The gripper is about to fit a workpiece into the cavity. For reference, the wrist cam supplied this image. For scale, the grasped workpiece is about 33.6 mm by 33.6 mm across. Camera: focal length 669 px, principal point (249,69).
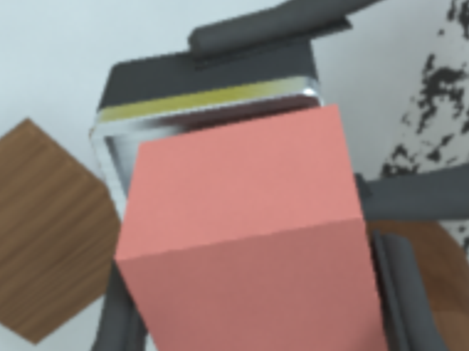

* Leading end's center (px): (258,198)
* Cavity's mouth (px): (225,199)
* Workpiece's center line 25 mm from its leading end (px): (263,313)
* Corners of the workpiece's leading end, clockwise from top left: (139,142), (336,103), (365,248), (193,278)
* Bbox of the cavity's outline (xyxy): [103, 104, 332, 279]
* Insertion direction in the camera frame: [-0.01, -0.51, 0.86]
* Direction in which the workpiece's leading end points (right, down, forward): [-0.01, -0.51, 0.86]
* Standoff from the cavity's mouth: 6 mm
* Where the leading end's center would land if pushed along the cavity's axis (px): (258,177)
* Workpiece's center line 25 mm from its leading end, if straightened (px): (263,313)

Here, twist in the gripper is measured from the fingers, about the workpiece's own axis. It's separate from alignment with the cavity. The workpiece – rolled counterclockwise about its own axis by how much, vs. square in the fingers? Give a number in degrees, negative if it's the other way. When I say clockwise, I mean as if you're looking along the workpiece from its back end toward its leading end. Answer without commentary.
11

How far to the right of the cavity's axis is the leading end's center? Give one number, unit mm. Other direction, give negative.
6

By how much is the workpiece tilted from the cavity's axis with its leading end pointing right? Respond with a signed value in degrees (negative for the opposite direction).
0

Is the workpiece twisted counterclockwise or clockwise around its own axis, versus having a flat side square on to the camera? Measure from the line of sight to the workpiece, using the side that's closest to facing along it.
Counterclockwise

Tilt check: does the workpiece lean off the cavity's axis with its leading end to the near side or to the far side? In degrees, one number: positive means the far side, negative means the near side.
0

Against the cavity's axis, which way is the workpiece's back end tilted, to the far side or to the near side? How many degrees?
0 degrees

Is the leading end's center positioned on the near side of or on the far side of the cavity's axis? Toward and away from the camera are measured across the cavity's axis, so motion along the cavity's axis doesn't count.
Near side
